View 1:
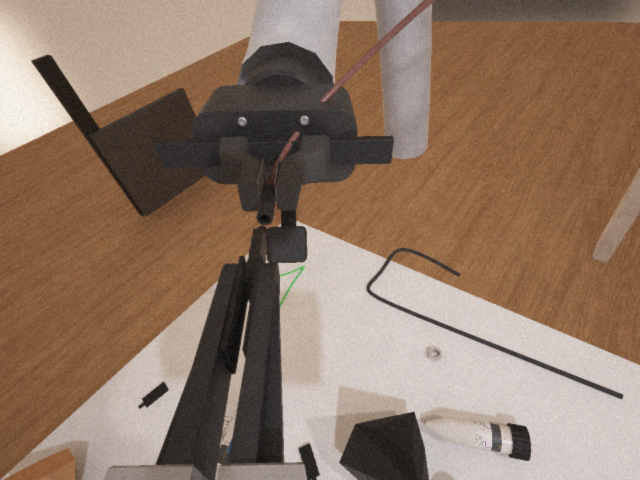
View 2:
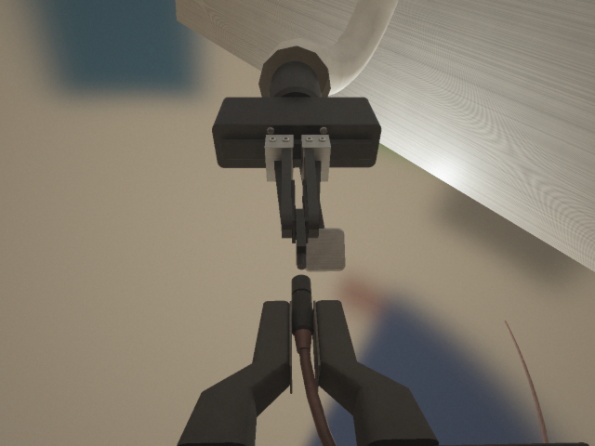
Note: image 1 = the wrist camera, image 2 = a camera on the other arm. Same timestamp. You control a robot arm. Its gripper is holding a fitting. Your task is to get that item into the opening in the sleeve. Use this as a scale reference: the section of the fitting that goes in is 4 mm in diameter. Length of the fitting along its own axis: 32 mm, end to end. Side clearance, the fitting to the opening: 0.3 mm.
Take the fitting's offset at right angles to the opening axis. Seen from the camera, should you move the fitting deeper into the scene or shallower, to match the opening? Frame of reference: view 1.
Deeper
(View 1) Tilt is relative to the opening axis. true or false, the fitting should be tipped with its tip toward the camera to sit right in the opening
false
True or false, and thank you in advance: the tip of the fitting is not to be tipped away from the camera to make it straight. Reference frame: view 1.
False
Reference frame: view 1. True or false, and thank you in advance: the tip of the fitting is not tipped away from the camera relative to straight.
True
